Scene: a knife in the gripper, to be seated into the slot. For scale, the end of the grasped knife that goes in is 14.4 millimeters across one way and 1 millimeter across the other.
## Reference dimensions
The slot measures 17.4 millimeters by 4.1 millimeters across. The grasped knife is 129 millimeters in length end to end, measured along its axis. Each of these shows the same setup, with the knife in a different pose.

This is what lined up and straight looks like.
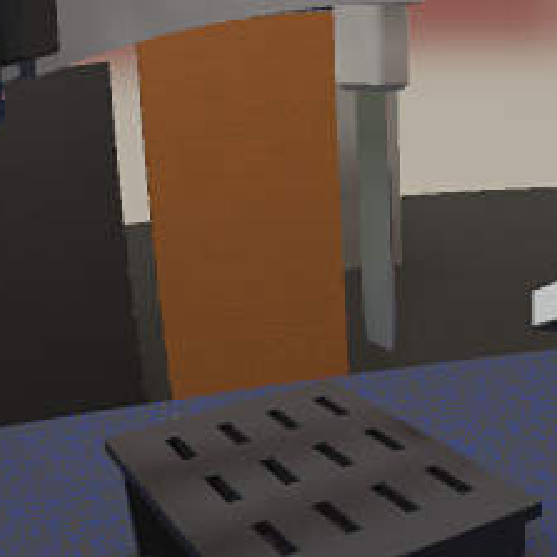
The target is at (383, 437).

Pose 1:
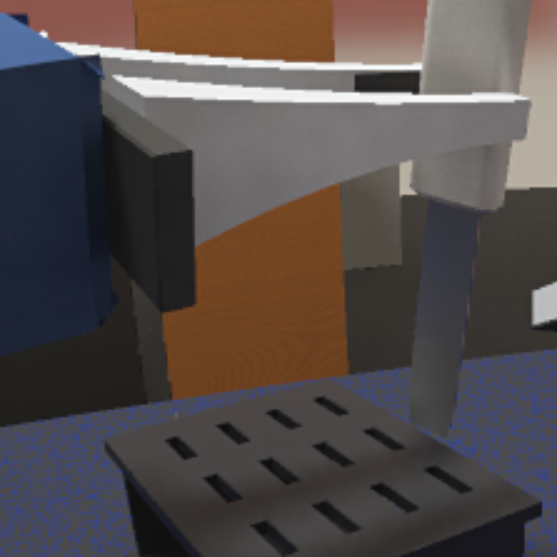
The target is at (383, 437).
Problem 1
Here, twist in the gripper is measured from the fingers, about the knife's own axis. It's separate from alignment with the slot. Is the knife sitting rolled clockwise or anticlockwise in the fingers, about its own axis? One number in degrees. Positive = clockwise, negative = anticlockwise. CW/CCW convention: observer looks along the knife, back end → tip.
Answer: -23
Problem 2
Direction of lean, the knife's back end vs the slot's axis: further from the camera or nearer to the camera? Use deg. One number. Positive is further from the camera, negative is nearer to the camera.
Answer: -10
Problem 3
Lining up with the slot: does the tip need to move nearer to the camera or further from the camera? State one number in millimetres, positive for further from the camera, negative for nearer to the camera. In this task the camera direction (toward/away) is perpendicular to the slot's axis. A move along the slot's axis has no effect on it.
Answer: -2
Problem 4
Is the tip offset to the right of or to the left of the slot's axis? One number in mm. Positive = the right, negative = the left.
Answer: +12

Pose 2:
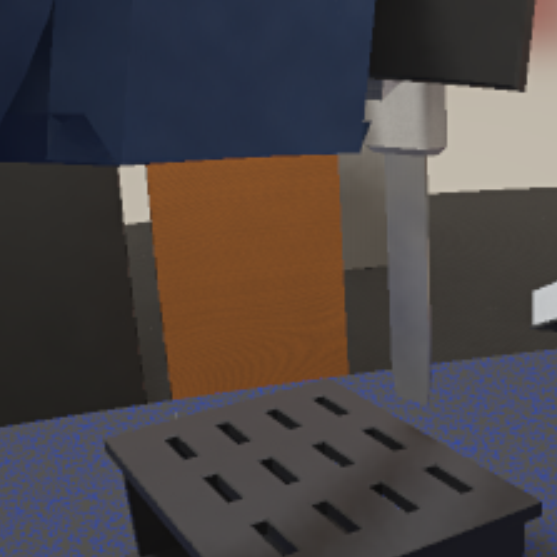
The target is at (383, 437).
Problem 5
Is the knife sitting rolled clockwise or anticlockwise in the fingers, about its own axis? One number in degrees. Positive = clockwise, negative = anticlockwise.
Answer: +26
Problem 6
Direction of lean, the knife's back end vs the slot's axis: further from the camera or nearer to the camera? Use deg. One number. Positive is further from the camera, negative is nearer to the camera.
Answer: 0
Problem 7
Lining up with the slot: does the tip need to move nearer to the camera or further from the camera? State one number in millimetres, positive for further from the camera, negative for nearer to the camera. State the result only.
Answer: 0
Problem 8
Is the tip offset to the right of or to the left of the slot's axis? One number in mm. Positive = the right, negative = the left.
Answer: +8

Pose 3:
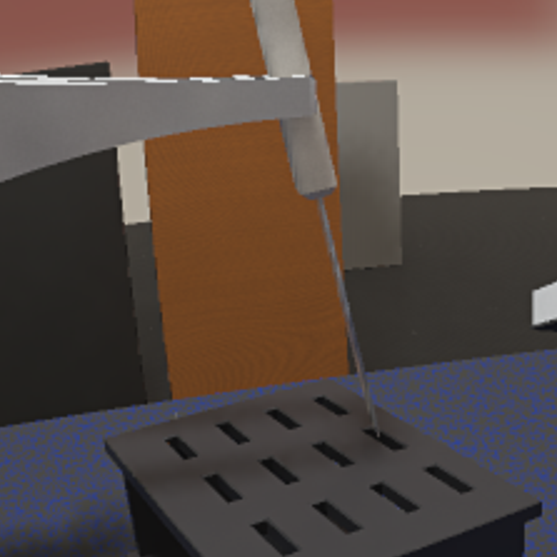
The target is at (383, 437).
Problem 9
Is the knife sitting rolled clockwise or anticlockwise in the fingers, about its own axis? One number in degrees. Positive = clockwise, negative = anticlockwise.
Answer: 0
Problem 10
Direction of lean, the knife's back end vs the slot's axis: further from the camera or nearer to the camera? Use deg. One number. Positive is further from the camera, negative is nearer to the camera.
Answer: +2
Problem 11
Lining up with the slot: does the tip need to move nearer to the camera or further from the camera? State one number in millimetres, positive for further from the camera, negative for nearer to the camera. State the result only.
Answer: -1
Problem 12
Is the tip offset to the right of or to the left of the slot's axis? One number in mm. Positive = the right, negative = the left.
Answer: -2

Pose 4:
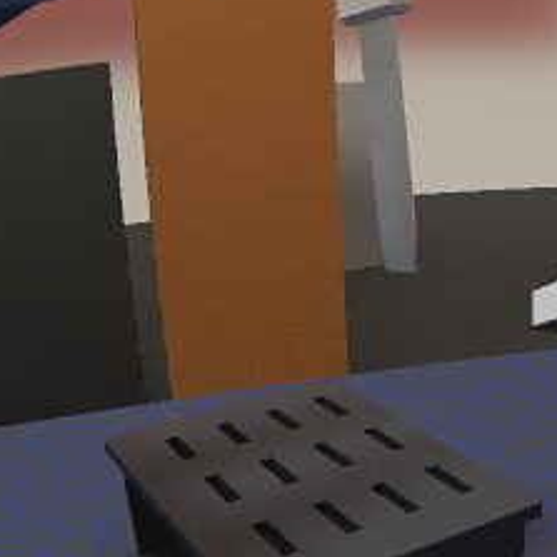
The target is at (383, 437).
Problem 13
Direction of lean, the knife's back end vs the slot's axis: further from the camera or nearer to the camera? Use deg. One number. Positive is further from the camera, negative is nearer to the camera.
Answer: +7
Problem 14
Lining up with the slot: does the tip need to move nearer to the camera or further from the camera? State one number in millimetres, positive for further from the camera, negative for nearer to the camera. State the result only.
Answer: -4
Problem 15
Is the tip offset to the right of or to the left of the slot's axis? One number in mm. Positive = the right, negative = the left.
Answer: +6

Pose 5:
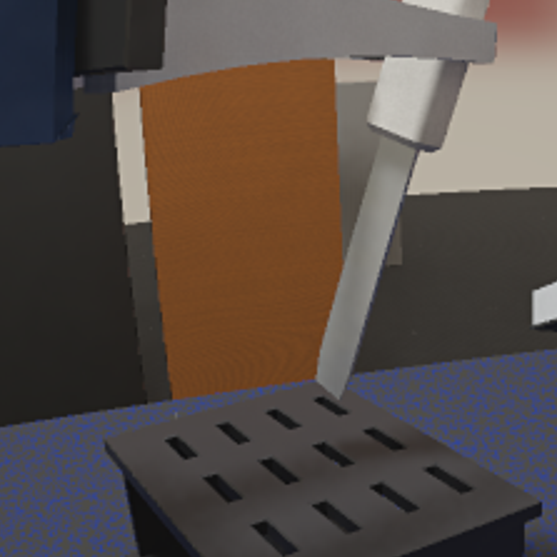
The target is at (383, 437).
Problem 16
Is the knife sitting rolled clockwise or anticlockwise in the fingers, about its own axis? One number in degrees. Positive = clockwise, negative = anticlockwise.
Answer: -1
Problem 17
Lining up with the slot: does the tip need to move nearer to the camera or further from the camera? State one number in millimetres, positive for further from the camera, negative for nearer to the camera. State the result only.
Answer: +8
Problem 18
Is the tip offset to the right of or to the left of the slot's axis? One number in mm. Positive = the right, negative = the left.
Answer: -14

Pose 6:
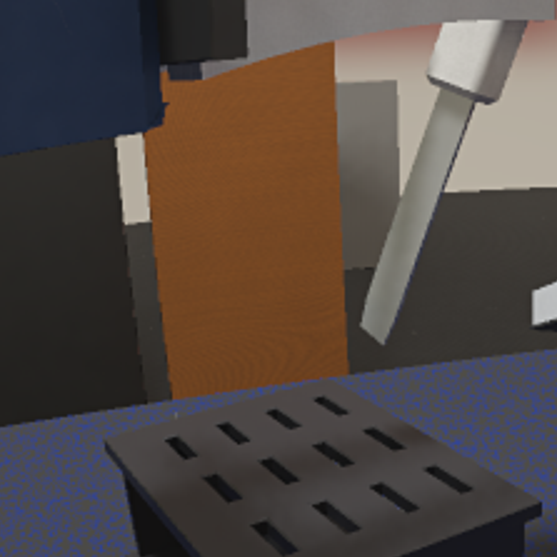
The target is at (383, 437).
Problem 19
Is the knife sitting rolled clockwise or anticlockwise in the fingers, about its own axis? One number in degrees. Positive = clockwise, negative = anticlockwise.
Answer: -2
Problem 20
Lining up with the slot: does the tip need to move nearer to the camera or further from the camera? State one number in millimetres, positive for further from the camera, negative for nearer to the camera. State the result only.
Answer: 0
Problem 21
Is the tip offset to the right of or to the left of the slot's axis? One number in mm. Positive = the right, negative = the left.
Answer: -2

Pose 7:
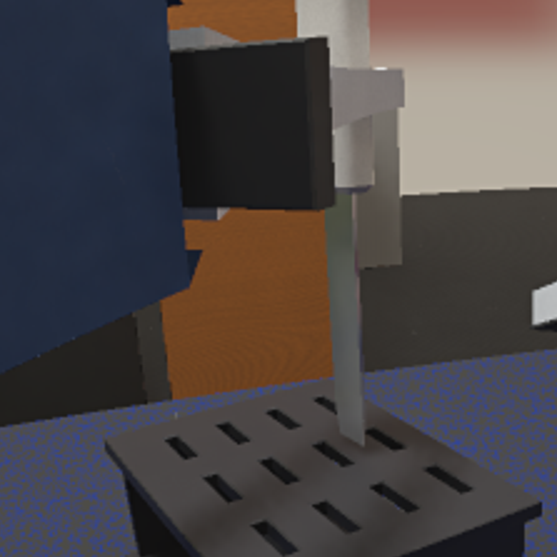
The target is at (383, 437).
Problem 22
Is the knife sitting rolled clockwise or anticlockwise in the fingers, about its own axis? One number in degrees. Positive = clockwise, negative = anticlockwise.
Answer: +30
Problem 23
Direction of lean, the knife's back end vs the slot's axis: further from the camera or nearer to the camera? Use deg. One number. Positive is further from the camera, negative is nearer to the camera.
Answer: +3
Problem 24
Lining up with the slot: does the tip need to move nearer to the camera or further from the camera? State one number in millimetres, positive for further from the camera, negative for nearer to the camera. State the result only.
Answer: +5
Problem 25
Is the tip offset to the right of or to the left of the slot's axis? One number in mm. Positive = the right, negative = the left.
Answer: -9
